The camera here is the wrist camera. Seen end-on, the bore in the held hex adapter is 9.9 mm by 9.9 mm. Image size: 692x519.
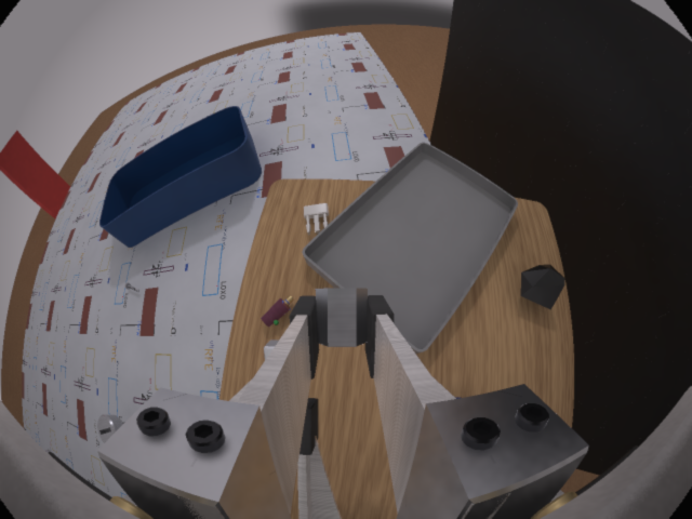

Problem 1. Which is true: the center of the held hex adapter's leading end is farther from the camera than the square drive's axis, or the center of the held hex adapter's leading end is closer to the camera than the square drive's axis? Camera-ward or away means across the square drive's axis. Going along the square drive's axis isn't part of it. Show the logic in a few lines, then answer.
Leading end at [341, 342], square drive at [276, 343]
Gap along the axis ≈ 3.0 mm
Pushed straight on, it lands at [342, 349]
Its miss has a component of 8.5 px closer to the camera
Scale that way ≈ 0.86 px/mm
Offset = 8.5 / 0.86 = 9.9 mm
Answer: Closer

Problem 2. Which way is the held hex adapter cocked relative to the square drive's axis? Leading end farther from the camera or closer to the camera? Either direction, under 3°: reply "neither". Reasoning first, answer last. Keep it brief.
If it were straight, the held hex adapter would be seen about 69° from end-on
It's seen about 79° from end-on
Its tail end leans 79 - 69 = 10° farther from the camera, so its leading end points closer to the camera
Answer: Closer

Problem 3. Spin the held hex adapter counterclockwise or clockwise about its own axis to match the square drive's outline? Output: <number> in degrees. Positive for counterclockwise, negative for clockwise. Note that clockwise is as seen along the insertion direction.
-2
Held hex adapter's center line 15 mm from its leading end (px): [341, 306]
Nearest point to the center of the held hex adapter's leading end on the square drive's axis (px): [275, 336]
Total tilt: 10°
